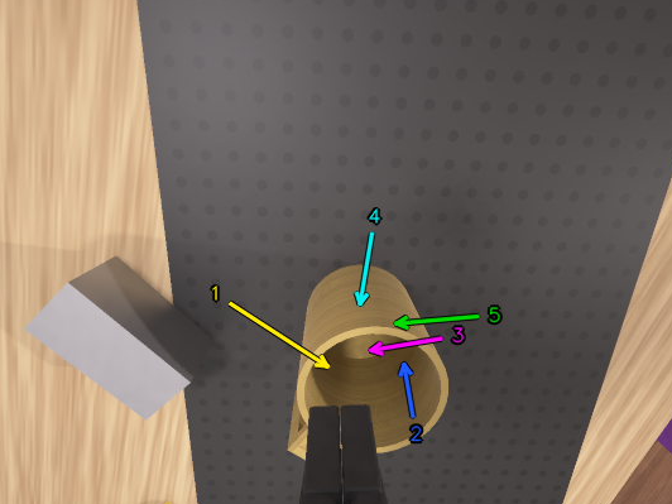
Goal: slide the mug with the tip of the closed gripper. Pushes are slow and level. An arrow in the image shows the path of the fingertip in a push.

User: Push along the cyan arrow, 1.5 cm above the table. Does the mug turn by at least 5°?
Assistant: No.
